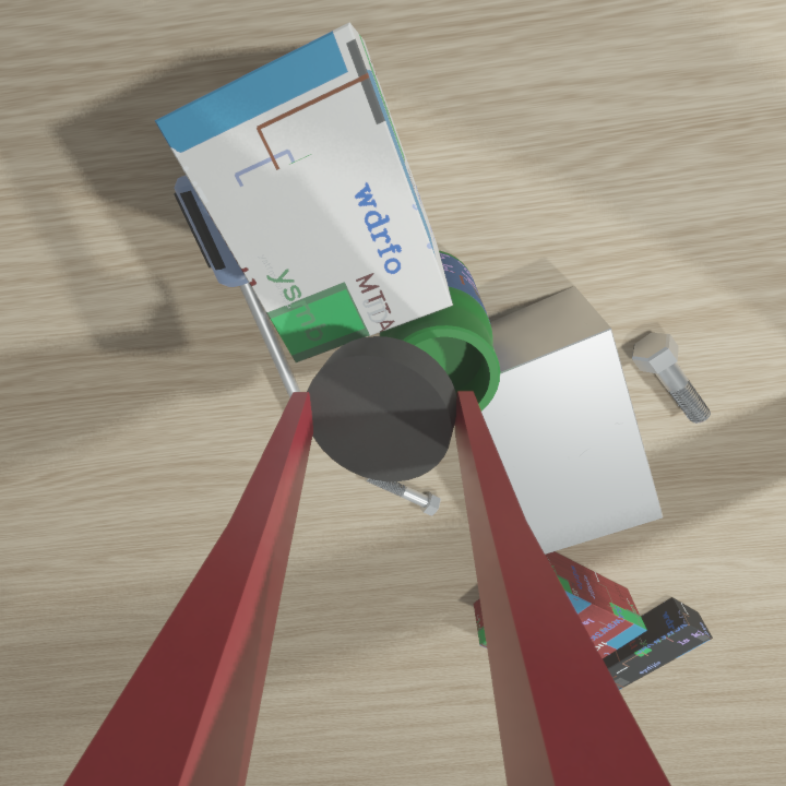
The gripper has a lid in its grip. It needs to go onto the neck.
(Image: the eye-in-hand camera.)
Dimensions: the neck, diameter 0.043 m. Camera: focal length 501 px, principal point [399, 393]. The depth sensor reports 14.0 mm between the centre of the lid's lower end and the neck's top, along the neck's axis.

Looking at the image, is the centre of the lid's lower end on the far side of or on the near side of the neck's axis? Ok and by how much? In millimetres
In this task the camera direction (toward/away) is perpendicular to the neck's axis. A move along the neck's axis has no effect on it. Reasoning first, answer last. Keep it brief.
Leading end at [386, 400], neck at [441, 380]
Gap along the axis ≈ 14.0 mm
Pushed straight on, it lands at [387, 379]
Its miss has a component of 4.5 px to the near side
Scale that way ≈ 2.36 px/mm
Offset = 4.5 / 2.36 = 1.9 mm
Answer: near side, 1.9 mm
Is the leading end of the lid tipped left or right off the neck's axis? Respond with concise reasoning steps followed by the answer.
Leading end at [386, 400]
10 mm back along its center line: [378, 417]
If it were straight, that would be at [386, 417]
The difference has a component of 7.7 px left
At about 3.09 px/mm, that's 7.7 / 3.09 = 2.5 mm
Its back end leans asin(2.5 / 10) = 14° that way, so its leading end points right
Answer: right
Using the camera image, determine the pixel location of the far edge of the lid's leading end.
[392, 456]
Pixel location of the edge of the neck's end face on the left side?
[385, 384]
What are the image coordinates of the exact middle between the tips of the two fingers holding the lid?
[383, 410]
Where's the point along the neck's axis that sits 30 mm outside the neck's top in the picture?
[449, 429]
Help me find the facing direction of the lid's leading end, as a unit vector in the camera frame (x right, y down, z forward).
[0.24, -0.52, 0.82]
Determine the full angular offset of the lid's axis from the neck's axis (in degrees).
14°
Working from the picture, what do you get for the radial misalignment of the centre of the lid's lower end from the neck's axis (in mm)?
19.8 mm
